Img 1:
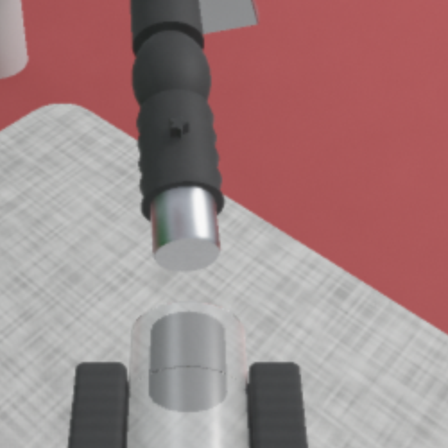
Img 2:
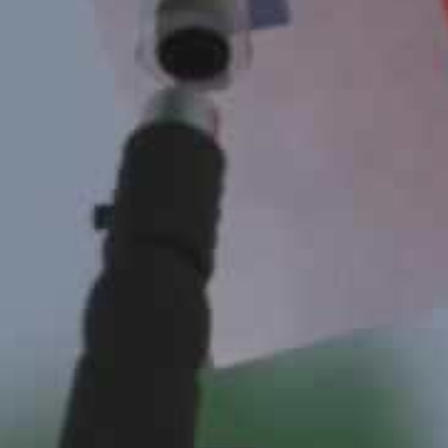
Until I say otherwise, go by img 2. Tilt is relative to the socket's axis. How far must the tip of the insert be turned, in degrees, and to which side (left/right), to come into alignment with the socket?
8 degrees, left
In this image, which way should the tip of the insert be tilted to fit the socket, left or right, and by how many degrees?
Left, 8 degrees
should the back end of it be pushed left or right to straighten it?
right
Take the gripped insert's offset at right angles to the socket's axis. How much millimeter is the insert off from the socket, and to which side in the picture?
2.1 mm to the left
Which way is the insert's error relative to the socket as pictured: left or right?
Left
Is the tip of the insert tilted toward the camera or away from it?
away
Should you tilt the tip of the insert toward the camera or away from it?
toward
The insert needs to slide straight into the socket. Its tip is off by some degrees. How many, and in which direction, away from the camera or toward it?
3 degrees, away from the camera.
